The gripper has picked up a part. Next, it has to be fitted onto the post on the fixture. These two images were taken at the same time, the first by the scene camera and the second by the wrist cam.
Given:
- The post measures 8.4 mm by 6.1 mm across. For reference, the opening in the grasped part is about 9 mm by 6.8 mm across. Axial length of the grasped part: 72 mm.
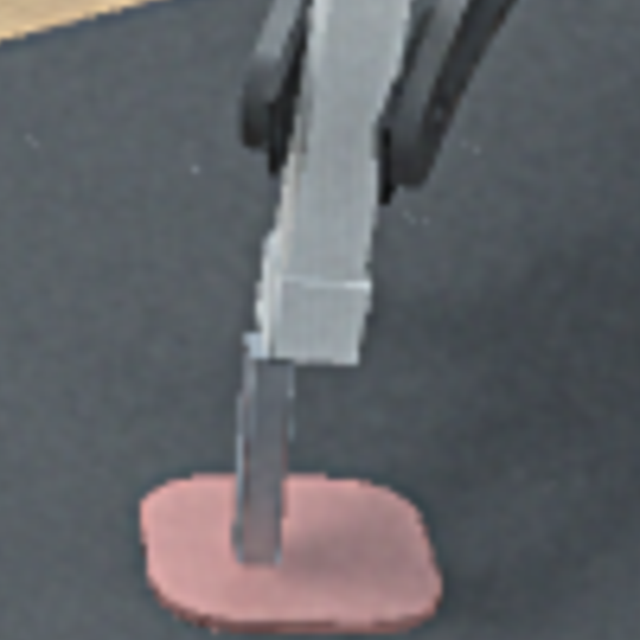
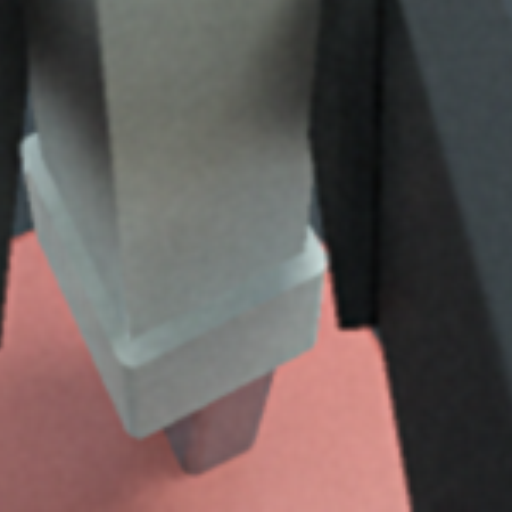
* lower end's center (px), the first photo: (306, 337)
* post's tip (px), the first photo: (270, 346)
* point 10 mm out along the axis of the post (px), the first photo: (276, 279)
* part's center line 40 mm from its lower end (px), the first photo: (350, 67)
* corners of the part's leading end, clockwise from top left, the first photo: (254, 309), (343, 316), (358, 366), (267, 358)
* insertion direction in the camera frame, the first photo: [-0.04, 0.92, 0.39]
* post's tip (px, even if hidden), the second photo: (235, 235)
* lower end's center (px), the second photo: (174, 285)
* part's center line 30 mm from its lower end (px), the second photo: (164, 38)
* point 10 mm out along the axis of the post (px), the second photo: (250, 162)
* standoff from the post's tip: 1 mm
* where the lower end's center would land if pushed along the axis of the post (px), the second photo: (173, 290)
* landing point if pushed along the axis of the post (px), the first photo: (305, 342)
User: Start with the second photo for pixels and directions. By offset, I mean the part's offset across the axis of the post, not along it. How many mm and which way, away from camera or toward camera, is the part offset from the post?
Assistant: 4 mm toward the camera.
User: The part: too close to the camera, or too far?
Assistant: Too close
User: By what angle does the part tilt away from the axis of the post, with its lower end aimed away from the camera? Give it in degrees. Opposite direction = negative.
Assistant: 1
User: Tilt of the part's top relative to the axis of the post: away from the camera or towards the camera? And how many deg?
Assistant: towards, 1 deg
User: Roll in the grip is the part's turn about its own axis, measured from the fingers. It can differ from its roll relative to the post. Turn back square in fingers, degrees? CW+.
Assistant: +24°
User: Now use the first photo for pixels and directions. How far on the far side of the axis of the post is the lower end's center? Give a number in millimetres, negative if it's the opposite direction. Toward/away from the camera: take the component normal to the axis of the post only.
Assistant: 2
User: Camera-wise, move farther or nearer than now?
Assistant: Nearer
